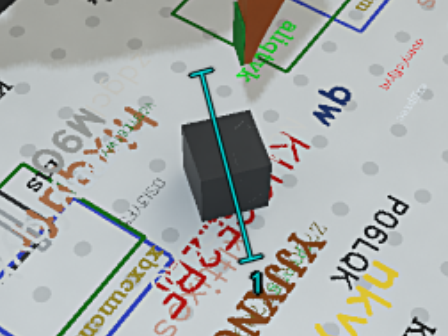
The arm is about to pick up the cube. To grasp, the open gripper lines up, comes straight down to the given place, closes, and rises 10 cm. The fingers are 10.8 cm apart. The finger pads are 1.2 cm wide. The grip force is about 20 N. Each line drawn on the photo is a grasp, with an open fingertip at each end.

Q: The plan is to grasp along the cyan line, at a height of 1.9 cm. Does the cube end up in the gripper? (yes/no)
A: yes
